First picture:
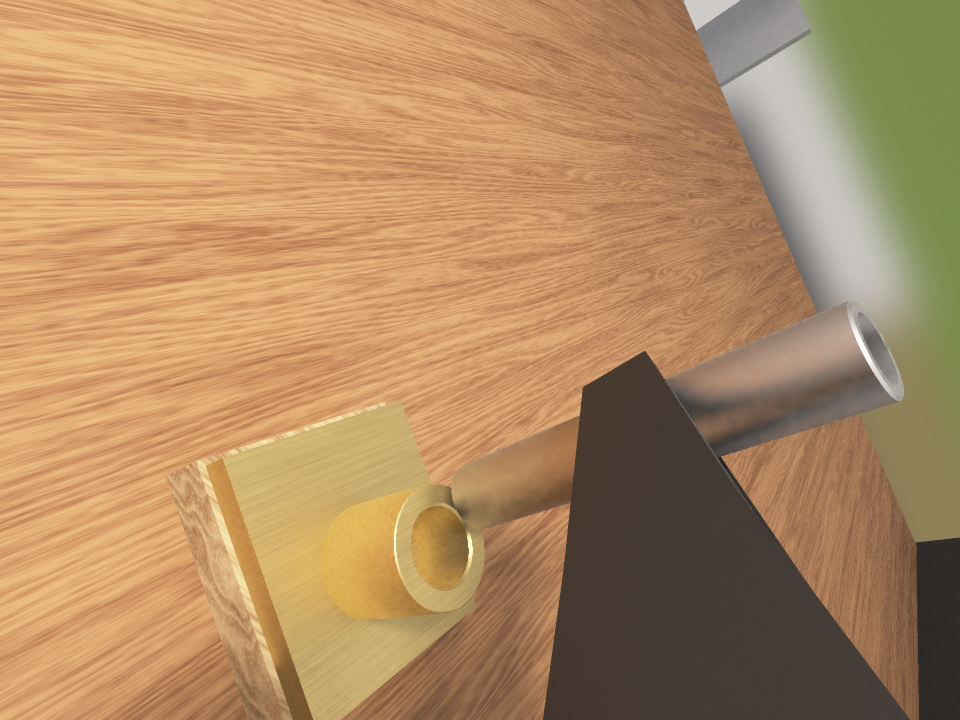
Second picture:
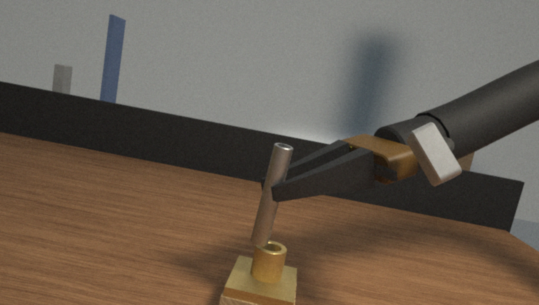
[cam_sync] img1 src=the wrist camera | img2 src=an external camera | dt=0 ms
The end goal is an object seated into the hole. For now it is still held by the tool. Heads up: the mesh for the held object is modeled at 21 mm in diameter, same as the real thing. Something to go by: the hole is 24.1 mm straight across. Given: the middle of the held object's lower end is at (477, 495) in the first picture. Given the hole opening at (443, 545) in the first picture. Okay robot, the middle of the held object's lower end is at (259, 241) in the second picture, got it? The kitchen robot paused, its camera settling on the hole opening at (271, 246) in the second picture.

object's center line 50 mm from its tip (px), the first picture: (602, 449)
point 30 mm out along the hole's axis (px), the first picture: (519, 531)
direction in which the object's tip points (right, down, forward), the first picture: [-0.66, 0.38, 0.65]
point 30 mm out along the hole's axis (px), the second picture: (275, 222)
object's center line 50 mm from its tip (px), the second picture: (269, 201)
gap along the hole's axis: 7 mm
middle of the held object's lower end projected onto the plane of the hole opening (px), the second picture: (258, 247)
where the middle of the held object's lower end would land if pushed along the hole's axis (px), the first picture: (461, 499)
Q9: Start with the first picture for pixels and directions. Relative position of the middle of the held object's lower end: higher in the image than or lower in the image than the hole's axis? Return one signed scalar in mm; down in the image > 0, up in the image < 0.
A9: -12
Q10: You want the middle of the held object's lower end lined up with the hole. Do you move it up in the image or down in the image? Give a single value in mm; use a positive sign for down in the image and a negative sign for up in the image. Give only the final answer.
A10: 12
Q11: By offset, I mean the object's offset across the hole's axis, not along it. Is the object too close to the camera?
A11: No.
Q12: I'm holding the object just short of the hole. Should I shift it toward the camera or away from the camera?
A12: I should shift it toward the camera.
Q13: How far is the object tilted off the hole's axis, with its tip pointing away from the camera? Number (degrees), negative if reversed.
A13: 5
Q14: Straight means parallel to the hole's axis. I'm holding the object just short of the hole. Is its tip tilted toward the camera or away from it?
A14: Away from the camera.
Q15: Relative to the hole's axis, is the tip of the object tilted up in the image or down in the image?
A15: down
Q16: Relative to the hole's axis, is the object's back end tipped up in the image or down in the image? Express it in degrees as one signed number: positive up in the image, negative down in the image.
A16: 4
